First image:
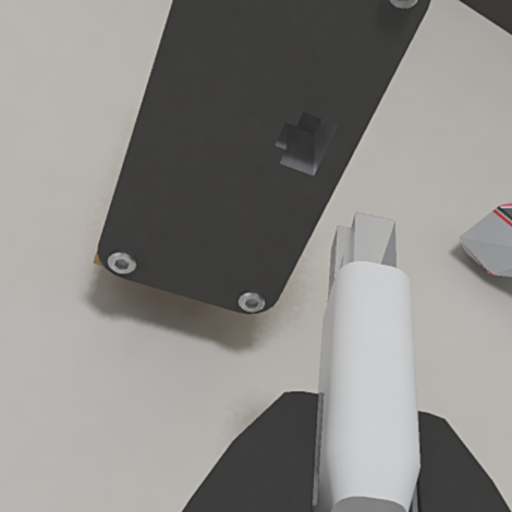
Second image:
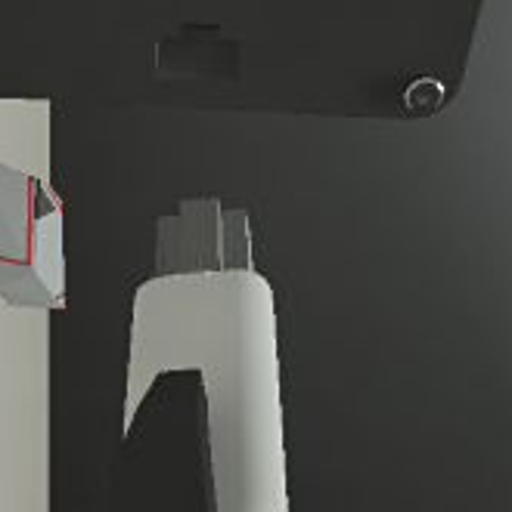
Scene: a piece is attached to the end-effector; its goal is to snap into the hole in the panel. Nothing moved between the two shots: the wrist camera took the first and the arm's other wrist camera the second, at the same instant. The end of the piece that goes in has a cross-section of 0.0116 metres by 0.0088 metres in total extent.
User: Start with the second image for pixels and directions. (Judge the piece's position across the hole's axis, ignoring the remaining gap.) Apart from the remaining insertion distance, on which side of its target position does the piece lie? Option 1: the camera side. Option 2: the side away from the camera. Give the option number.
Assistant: 2

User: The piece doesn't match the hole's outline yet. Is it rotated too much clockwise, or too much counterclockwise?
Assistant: It's rotated too much counterclockwise.

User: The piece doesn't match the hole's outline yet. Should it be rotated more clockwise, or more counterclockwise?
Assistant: It should be rotated more clockwise.

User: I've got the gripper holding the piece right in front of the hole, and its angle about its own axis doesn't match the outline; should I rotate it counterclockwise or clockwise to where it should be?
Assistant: Rotate it 11° clockwise.

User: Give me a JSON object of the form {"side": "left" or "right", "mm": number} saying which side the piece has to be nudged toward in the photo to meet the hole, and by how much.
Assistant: {"side": "left", "mm": 1.3}

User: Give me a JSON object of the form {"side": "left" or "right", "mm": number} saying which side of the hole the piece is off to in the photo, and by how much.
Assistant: {"side": "right", "mm": 1.3}

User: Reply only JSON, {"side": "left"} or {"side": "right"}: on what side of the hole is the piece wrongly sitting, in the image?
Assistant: {"side": "right"}

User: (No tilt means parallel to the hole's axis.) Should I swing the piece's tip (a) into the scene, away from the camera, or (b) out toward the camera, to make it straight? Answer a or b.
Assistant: b

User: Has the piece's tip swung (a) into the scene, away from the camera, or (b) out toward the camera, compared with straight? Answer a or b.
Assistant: a
